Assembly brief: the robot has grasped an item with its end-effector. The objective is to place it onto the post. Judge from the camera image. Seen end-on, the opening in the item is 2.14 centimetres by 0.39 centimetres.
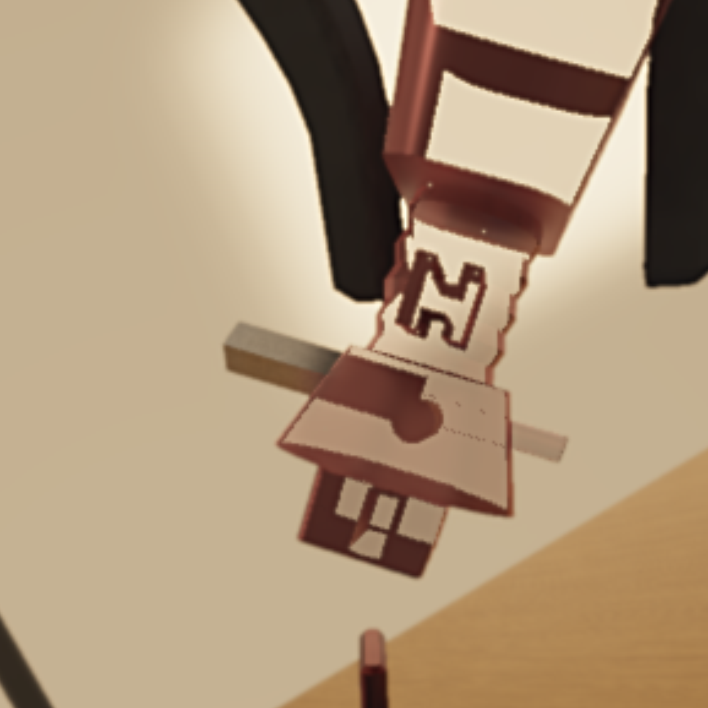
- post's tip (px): (372, 645)
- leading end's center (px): (373, 543)
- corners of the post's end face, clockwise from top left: (365, 628), (378, 628), (380, 664), (365, 665)
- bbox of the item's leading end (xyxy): [294, 513, 437, 581]
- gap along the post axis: 13 mm
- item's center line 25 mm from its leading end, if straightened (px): (363, 324)
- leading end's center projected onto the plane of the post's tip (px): (378, 649)
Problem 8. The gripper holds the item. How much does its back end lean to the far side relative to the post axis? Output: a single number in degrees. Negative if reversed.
-0.1
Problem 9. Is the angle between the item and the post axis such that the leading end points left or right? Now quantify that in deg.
20.6° left
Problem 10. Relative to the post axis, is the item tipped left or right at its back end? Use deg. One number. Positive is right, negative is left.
20.6
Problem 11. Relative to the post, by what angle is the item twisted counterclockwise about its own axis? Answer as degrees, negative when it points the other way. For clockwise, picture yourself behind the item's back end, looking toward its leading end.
-7.2
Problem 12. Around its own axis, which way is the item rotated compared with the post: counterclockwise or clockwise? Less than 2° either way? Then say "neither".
clockwise
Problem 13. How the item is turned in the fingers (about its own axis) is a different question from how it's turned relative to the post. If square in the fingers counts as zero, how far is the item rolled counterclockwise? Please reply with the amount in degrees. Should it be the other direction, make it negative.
23.8
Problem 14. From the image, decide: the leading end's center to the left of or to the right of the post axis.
right
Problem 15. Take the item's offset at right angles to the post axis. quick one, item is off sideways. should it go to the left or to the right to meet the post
to the left
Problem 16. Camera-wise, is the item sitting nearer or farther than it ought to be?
nearer
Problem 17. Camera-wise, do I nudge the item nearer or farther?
farther
